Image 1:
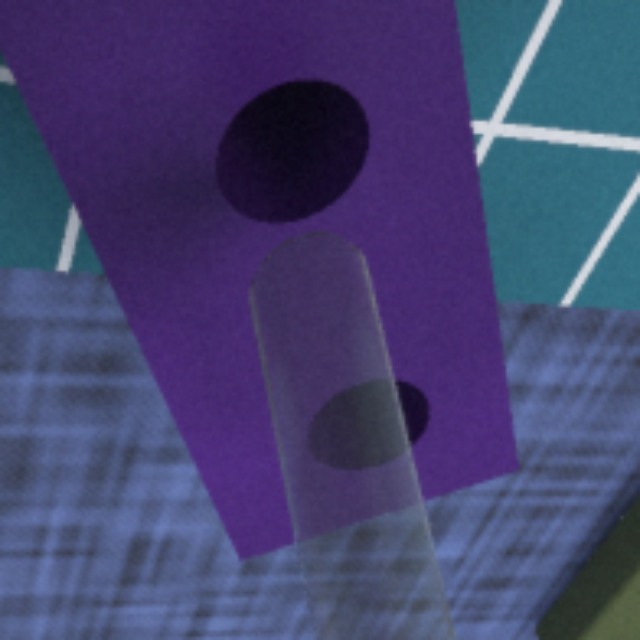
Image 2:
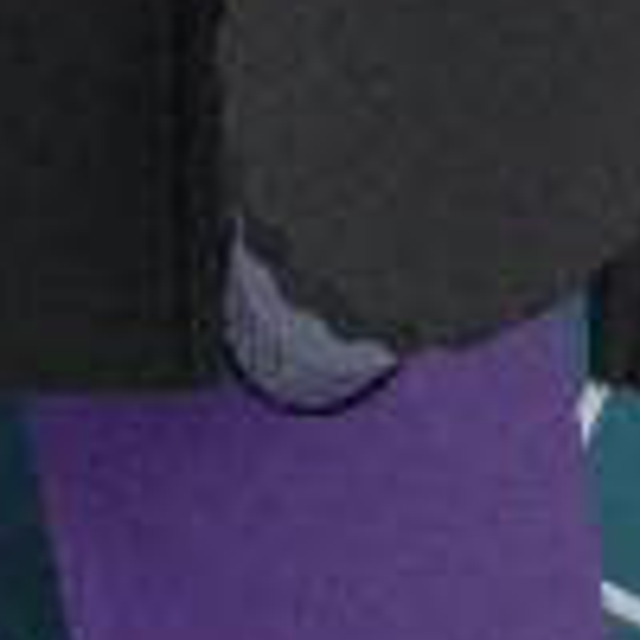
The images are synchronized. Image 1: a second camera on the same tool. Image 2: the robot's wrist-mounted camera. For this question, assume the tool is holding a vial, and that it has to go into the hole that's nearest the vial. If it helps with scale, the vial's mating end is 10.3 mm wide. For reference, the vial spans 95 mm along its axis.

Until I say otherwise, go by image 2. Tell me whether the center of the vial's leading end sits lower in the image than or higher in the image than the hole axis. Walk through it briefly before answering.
Tip at [311, 310], hole at [316, 295]
Gap along the axis ≈ 13.0 mm
Pushed straight in, it lands at [304, 323]
Its miss has a component of 27.6 px toward the bottom of the picture
Scale that way ≈ 17.87 px/mm
Offset = 27.6 / 17.87 = 1.5 mm
So: Lower
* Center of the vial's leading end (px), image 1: [306, 278]
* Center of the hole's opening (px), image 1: [292, 155]
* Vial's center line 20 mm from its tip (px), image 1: [345, 459]
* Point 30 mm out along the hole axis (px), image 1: [346, 415]
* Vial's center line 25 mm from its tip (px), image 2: [331, 275]
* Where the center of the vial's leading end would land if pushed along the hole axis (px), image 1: [284, 172]
